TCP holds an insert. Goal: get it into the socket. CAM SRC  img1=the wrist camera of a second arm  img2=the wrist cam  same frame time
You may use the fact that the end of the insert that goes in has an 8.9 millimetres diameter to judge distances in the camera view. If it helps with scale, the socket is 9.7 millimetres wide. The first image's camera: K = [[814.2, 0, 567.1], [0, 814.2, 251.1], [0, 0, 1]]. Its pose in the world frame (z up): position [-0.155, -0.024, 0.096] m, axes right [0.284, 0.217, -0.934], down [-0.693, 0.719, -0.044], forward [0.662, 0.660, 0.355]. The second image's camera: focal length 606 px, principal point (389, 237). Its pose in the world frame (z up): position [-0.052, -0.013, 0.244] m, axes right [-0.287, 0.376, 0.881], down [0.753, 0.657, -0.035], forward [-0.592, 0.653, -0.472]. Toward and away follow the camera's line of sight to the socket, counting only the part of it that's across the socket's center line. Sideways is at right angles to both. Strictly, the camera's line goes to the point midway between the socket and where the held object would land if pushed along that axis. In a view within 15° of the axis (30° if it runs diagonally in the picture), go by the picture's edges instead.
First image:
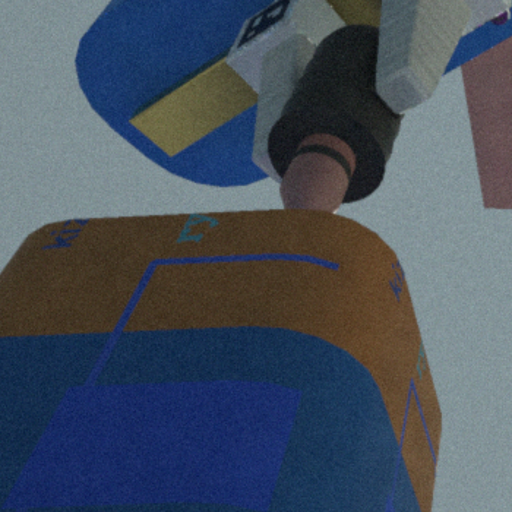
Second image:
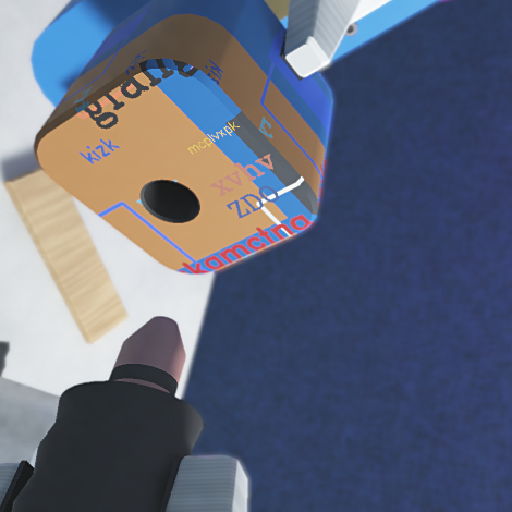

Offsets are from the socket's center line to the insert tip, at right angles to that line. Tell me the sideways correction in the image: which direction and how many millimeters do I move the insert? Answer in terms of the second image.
Left, 5.6 mm

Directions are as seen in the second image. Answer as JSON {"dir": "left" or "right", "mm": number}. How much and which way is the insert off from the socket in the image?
{"dir": "right", "mm": 5.6}

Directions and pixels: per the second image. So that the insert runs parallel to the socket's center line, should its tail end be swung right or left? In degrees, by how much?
0°

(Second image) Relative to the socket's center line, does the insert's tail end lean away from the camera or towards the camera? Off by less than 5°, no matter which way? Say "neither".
neither

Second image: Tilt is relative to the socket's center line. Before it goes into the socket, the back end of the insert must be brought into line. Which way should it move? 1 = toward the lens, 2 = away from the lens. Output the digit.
1

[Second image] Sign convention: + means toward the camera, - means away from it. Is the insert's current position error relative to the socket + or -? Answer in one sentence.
The error is +.
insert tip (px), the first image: (301, 216)
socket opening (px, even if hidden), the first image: (295, 357)
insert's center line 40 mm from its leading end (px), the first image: (362, 75)
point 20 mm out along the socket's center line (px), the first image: (331, 240)
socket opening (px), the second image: (170, 202)
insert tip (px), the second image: (164, 323)
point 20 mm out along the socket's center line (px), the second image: (136, 286)
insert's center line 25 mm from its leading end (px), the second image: (104, 497)
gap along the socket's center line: 28.3 mm
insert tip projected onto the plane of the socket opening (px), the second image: (207, 196)
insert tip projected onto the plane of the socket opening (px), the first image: (244, 373)

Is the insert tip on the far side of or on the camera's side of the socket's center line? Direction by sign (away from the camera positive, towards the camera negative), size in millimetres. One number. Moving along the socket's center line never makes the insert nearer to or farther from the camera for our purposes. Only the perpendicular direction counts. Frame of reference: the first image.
5.3
